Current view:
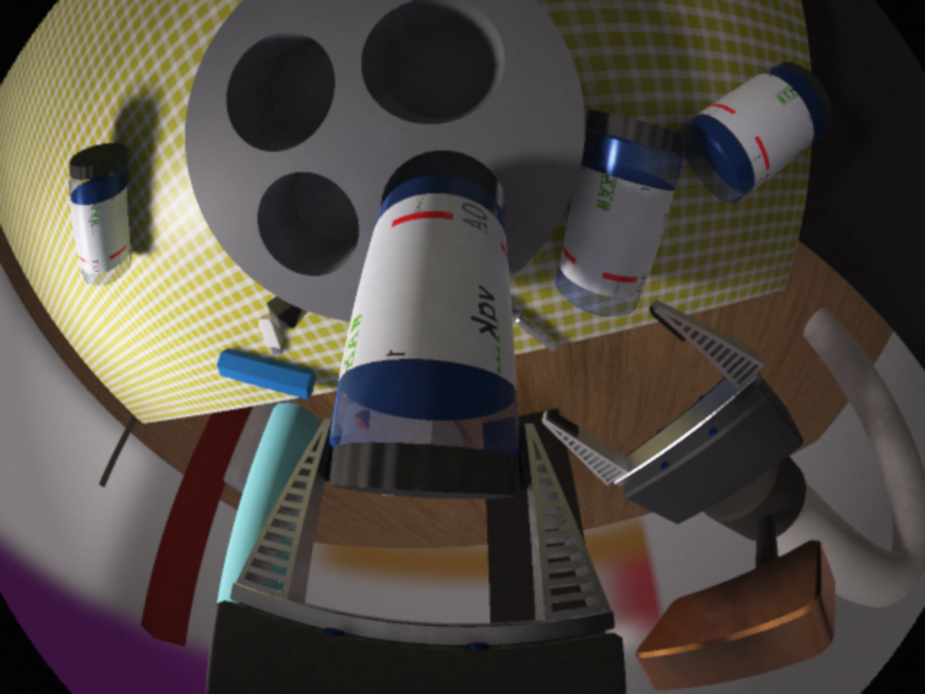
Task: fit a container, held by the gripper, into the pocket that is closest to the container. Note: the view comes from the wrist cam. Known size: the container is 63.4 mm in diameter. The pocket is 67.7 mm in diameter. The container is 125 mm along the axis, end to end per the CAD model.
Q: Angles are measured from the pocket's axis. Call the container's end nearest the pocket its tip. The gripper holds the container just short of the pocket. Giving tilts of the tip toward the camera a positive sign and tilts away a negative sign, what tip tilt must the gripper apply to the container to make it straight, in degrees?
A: -19°
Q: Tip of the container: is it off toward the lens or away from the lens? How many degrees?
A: Toward the lens, 19°
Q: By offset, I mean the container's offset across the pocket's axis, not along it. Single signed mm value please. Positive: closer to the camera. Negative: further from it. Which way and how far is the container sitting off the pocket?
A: -3.0
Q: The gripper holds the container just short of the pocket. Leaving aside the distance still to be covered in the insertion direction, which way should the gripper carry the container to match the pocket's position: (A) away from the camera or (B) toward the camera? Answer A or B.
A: B
